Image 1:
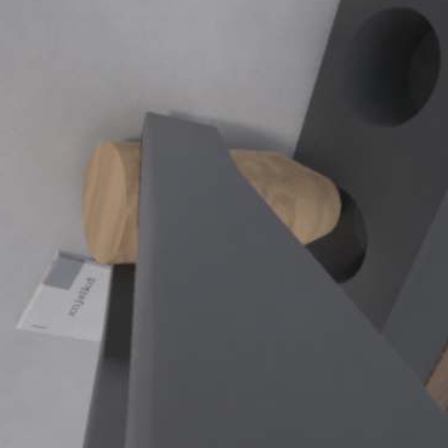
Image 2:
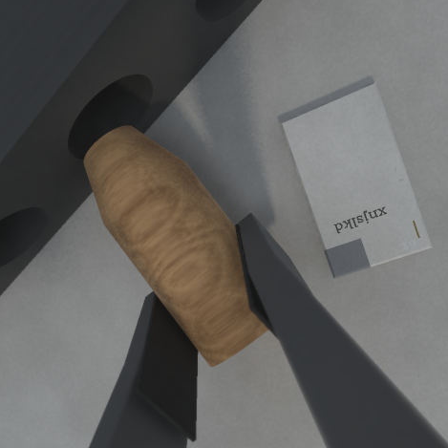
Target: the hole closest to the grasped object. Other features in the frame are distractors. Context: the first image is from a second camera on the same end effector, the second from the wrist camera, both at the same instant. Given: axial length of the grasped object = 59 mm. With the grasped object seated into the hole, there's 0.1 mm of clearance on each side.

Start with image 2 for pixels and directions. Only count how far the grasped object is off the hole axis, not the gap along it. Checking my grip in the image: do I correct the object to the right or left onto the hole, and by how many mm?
Right, 5.0 mm

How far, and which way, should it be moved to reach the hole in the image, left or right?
5.0 mm right

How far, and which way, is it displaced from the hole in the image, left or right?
5.0 mm left

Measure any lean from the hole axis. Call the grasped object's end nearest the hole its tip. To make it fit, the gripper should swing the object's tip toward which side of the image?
Left

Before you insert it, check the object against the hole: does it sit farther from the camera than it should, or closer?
Farther

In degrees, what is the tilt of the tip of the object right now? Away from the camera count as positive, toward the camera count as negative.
-2.3°
